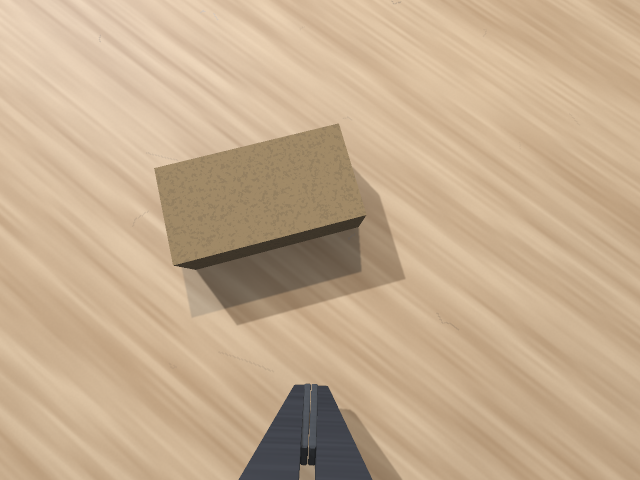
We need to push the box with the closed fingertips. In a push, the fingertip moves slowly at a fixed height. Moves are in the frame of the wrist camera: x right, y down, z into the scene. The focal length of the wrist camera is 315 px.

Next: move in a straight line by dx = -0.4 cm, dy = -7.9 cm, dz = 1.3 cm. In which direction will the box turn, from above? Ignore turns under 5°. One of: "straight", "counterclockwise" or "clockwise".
counterclockwise

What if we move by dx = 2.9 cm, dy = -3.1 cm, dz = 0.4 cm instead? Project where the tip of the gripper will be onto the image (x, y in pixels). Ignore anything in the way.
(388, 305)

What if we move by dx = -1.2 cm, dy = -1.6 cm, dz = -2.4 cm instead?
(267, 376)

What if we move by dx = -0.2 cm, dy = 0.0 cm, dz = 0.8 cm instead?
(305, 383)
